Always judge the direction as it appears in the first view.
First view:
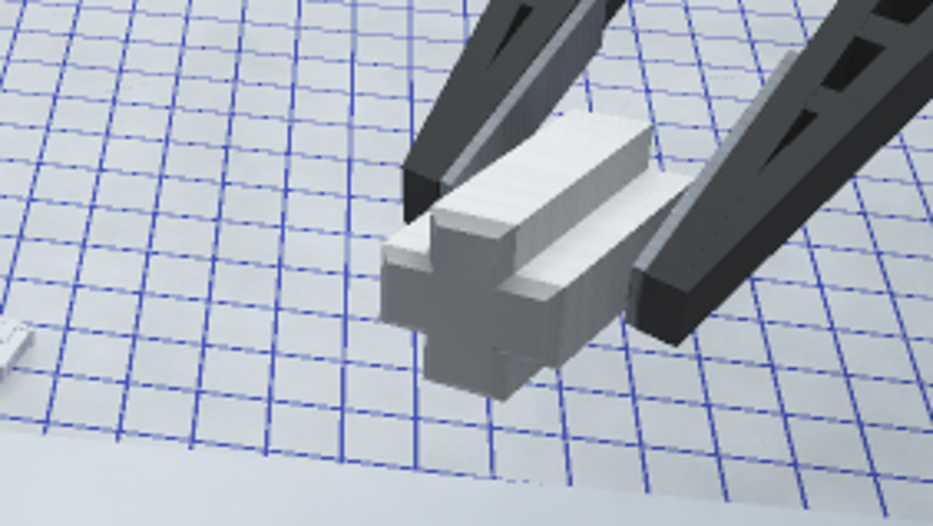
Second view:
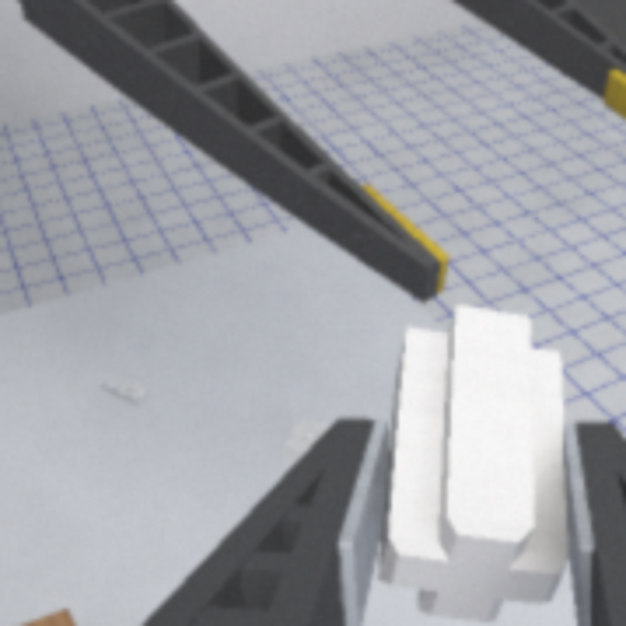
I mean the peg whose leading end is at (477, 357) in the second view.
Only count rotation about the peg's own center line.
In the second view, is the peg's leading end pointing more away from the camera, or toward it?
away

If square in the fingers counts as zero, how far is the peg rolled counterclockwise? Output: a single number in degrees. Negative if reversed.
13
